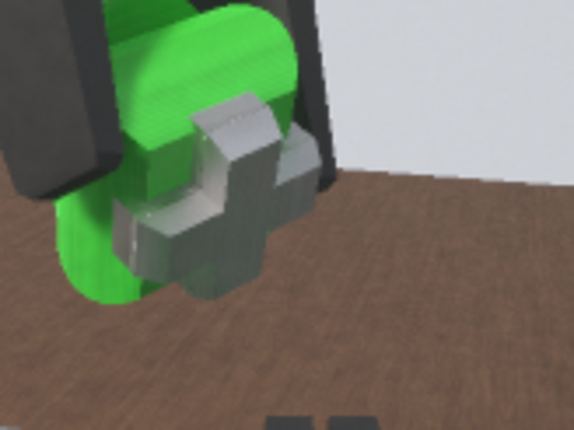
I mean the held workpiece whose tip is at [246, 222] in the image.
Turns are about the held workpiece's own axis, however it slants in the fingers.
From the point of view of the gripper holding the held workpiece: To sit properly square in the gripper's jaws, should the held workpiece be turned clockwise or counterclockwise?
Counterclockwise
